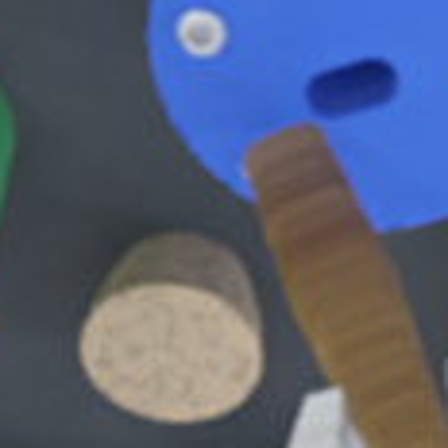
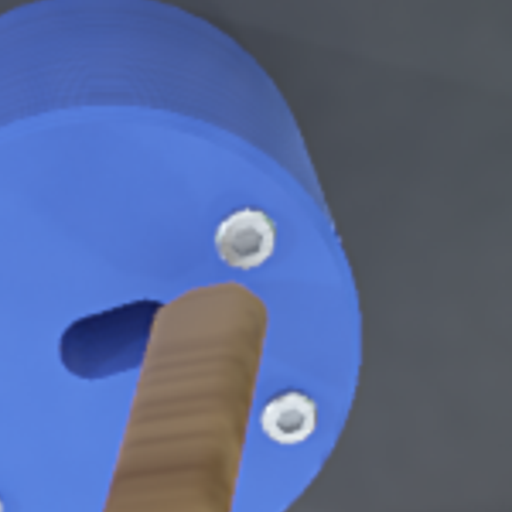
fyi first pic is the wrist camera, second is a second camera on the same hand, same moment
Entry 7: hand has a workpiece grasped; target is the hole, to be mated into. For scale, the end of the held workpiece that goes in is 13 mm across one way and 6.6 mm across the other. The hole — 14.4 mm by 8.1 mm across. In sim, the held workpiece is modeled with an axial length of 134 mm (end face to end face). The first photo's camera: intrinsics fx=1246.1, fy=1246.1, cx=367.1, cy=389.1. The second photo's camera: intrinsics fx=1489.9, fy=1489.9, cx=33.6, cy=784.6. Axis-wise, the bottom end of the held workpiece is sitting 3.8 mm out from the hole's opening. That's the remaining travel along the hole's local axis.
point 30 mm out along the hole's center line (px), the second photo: (130, 473)
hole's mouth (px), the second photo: (118, 340)
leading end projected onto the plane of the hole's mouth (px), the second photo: (212, 285)
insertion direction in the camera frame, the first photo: [0.00, -0.68, 0.74]
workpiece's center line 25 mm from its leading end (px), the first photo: (309, 210)
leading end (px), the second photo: (215, 300)
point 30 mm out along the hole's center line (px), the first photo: (349, 205)
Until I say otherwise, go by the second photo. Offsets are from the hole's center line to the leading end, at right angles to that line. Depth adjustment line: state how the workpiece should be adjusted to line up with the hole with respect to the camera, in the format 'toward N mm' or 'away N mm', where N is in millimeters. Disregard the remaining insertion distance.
away 4.5 mm
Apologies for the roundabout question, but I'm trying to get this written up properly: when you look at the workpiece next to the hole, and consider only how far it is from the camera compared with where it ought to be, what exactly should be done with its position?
Move it farther from the camera
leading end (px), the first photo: (280, 142)
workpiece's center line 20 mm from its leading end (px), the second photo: (189, 413)
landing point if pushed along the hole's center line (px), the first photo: (282, 129)
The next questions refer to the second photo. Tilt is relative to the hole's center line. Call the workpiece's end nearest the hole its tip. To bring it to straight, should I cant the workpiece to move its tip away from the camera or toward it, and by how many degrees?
Tip away from the camera, 7.9°
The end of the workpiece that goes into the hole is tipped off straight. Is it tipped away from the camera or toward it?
toward
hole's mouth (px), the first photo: (352, 89)
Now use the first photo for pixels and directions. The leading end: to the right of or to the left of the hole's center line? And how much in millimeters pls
left, 10.0 mm
